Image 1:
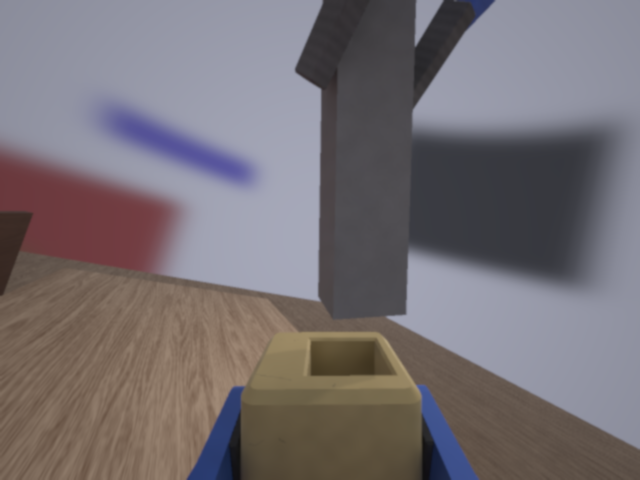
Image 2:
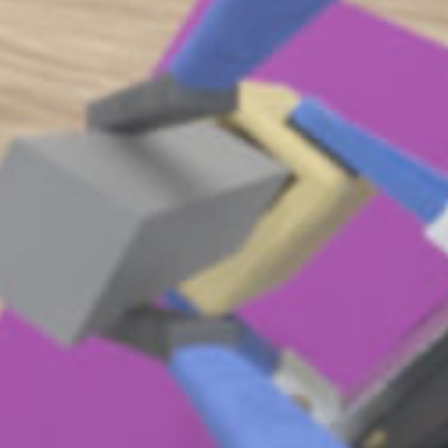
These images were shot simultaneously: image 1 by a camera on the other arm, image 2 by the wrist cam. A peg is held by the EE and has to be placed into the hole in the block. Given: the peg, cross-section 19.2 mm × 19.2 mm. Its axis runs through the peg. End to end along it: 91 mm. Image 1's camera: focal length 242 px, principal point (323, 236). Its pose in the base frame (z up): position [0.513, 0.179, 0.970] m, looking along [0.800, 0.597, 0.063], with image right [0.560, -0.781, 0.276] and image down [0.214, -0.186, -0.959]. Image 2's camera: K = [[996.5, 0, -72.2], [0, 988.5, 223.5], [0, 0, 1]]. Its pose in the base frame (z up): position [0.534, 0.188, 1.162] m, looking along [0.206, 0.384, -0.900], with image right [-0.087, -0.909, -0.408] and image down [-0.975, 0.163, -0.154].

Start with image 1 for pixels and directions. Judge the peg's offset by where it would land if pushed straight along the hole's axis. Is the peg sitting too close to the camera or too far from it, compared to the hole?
Too close
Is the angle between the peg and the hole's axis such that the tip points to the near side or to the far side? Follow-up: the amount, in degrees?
3° to the far side
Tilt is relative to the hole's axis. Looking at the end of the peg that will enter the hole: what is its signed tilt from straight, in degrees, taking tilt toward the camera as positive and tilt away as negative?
-3°
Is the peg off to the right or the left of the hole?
It's off to the right.
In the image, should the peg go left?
Yes
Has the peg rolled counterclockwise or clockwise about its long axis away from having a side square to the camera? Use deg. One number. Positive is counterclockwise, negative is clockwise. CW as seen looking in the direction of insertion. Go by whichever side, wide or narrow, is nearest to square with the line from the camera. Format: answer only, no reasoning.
20
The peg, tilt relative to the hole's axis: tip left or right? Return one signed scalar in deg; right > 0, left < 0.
-1
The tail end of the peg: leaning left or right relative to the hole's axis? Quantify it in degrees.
1° right
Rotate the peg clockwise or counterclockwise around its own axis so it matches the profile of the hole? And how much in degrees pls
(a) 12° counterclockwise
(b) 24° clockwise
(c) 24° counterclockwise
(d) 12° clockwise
d
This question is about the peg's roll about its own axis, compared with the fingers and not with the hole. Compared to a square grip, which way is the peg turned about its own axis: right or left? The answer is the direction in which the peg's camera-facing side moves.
left
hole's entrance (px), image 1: (345, 353)
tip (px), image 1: (357, 304)
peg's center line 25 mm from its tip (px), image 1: (359, 216)
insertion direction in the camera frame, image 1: [0.00, 1.00, -0.01]
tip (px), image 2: (224, 185)
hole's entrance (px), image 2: (225, 182)
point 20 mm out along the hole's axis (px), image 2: (195, 187)
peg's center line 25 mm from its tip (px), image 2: (189, 196)
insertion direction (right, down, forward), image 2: [0.55, -0.08, 0.83]
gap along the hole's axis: 15 mm
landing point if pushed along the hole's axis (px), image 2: (245, 182)
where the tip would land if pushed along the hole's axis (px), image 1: (357, 358)
